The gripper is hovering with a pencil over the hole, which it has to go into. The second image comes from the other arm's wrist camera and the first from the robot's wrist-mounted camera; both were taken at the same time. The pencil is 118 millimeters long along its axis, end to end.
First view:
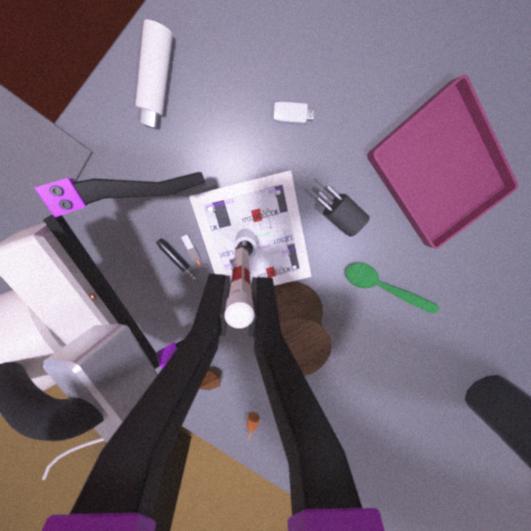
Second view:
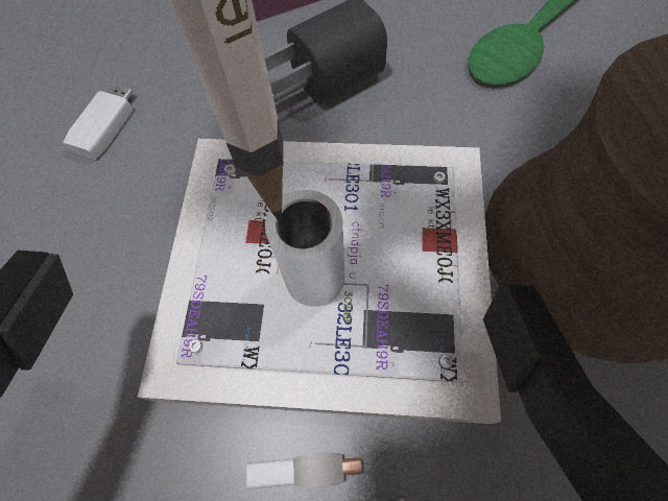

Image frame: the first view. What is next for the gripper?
Shift the pencil 3 mm to the right and 5 mm toward the bottom of the picture. Then push it straight in.

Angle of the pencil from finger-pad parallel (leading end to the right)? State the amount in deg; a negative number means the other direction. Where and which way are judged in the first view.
-1.1

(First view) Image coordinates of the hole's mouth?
(245, 248)

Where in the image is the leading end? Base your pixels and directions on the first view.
(241, 244)

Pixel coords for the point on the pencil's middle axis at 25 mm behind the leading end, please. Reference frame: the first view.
(241, 251)

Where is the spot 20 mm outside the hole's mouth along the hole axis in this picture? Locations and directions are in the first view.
(244, 255)

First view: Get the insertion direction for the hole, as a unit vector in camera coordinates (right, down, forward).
[-0.06, -0.32, 0.94]

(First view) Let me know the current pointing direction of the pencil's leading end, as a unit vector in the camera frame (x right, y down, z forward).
[-0.09, -0.31, 0.95]

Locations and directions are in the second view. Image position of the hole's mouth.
(303, 223)

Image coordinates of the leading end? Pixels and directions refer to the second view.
(279, 219)

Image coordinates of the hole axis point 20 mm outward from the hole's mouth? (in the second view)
(294, 179)

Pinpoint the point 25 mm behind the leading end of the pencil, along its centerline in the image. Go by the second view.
(259, 154)

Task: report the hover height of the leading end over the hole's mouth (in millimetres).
4

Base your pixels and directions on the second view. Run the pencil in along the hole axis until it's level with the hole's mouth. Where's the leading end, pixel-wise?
(281, 227)

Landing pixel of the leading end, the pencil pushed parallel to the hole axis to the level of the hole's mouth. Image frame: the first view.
(241, 242)
